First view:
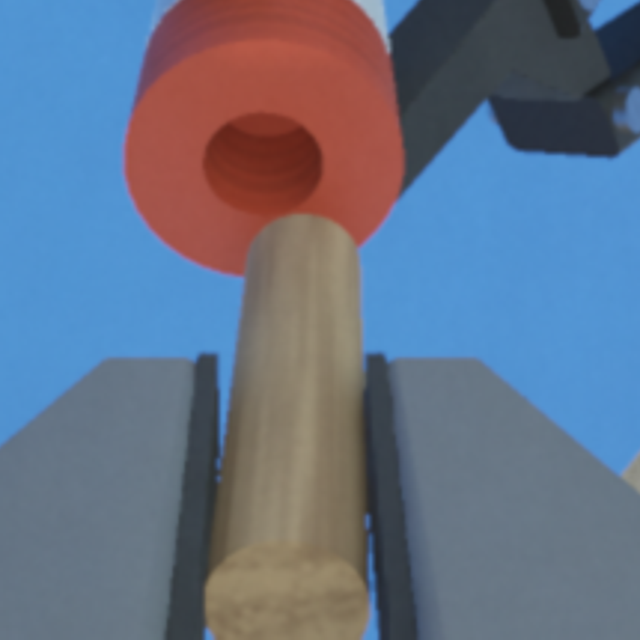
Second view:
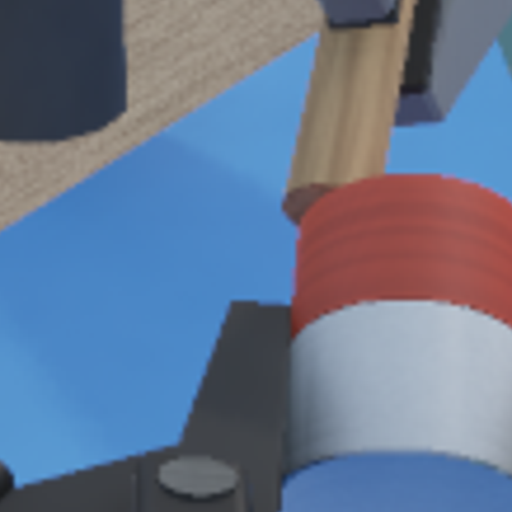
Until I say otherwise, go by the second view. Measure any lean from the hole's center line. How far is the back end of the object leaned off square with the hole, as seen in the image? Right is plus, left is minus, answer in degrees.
6°
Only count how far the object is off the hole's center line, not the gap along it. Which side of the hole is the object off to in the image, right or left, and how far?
Left, 7.4 mm
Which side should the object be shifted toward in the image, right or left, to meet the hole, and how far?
Right, 7.4 mm
